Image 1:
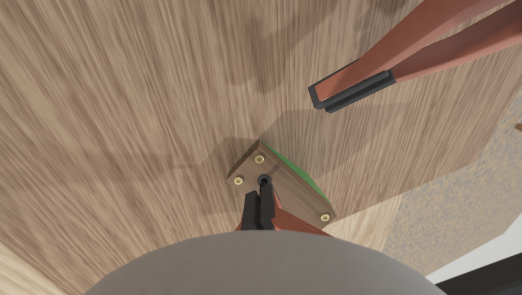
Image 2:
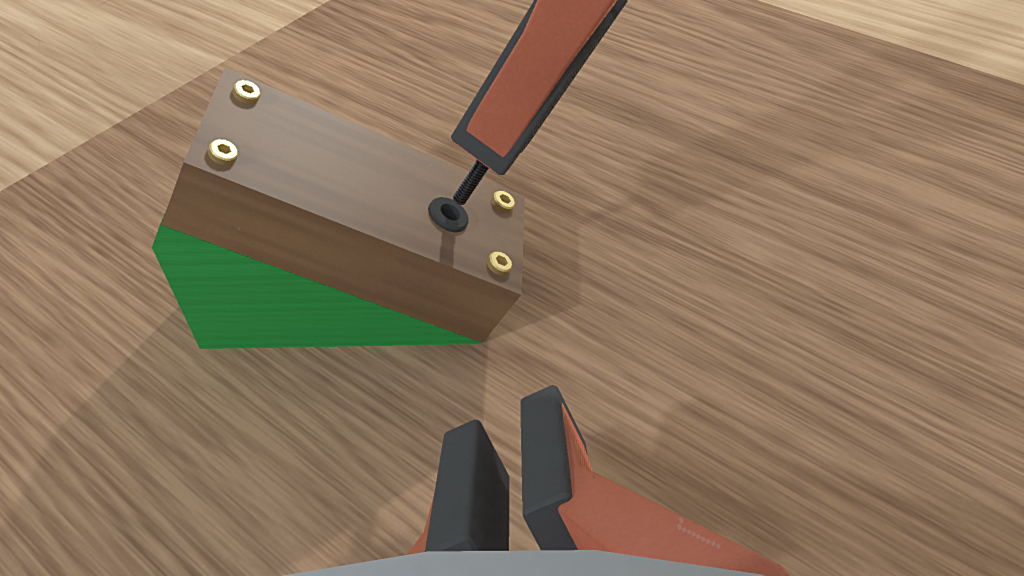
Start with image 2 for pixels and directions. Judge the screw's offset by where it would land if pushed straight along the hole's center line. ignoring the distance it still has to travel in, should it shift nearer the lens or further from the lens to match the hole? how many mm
nearer the lens, 1.4 mm
